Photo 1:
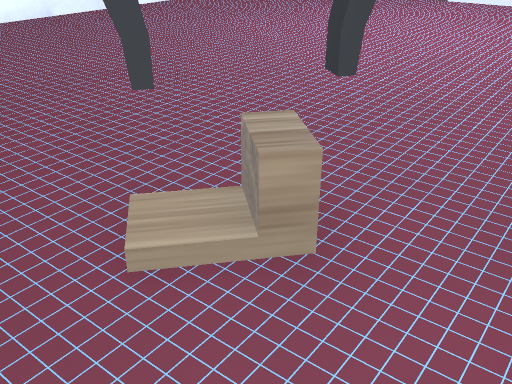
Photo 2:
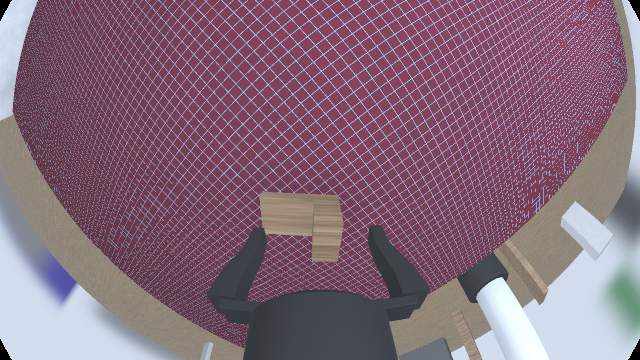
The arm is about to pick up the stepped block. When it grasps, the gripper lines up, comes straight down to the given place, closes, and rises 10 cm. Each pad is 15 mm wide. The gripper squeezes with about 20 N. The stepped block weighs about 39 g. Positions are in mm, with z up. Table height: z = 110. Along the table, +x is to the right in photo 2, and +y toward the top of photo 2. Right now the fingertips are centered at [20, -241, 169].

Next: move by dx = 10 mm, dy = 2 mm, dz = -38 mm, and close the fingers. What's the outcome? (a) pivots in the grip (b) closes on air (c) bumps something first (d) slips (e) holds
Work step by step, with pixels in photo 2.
Open fingertips: [284, 204] and [370, 202]
Their height above the table: 20 mm
Way in: clear.
The fingers overlap it by 24 mm from their tips.
Width at the pads: 22 mm
Once gripped, the pads press on it head-on.
Weight: about 39 g
Center of mass: [312, 223], 23 mm horizontally from the middle of where it's gripped
The pads can hold that.
Answer: e

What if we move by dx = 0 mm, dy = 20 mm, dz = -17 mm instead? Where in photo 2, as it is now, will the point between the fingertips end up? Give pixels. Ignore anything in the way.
[316, 199]

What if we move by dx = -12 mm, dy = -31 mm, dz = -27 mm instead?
[303, 241]
